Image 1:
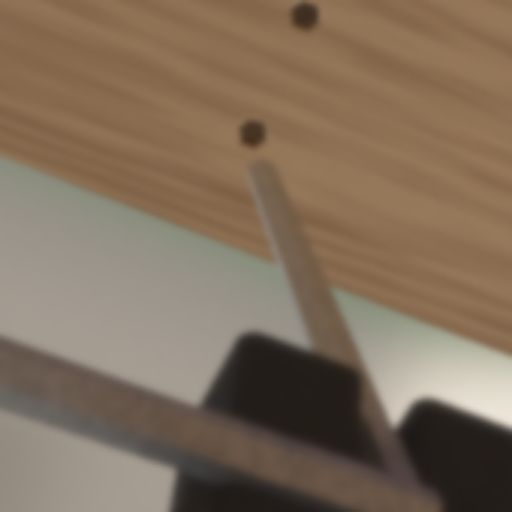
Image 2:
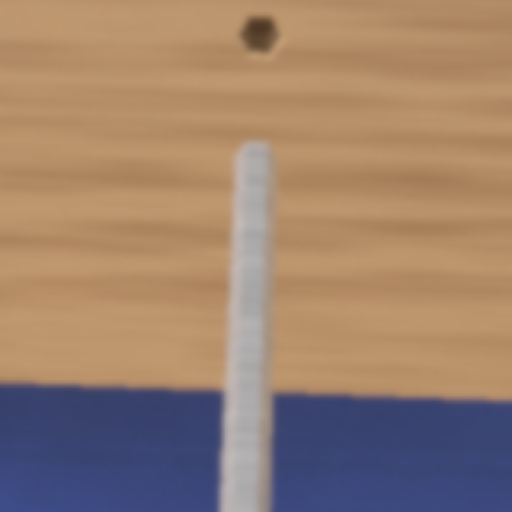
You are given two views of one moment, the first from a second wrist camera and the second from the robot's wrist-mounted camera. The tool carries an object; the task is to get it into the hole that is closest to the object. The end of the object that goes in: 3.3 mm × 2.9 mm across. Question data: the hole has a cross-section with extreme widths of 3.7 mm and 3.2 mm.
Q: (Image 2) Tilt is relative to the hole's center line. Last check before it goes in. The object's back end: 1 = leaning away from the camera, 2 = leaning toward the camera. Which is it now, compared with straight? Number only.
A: 1
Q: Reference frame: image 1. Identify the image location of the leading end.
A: (261, 172)
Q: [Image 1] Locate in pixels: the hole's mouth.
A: (252, 133)
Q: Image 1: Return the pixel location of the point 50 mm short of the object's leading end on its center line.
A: (318, 314)
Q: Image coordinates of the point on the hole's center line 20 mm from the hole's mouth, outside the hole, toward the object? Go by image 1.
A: (263, 176)
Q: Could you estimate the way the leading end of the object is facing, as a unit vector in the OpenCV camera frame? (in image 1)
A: [-0.16, -0.28, 0.95]
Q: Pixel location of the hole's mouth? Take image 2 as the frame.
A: (260, 37)
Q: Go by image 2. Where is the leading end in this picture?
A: (256, 156)
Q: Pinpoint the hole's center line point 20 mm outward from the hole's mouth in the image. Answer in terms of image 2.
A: (256, 175)
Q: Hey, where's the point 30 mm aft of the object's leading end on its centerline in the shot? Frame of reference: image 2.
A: (247, 431)
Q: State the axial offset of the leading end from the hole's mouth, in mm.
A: 17.6 mm
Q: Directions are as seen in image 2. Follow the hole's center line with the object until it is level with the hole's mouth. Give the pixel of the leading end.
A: (260, 36)
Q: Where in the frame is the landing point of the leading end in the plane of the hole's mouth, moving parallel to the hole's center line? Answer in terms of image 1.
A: (252, 134)
